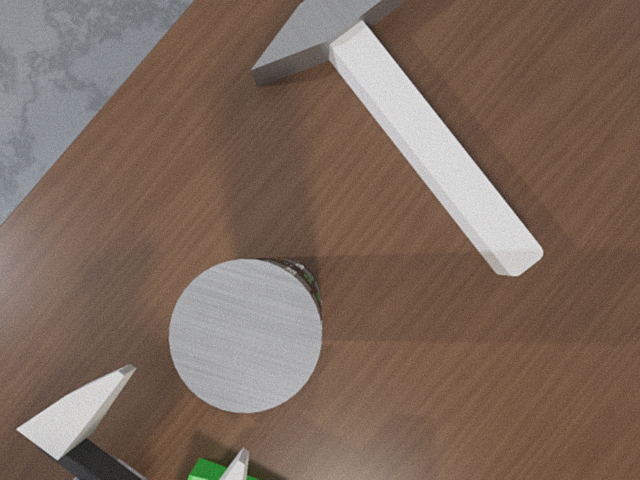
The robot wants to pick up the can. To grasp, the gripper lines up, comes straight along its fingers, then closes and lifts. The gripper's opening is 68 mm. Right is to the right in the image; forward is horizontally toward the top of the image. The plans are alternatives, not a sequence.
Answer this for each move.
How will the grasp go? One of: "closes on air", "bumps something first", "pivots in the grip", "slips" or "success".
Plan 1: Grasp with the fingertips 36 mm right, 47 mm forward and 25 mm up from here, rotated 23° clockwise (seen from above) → success
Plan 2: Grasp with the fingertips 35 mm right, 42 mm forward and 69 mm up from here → success
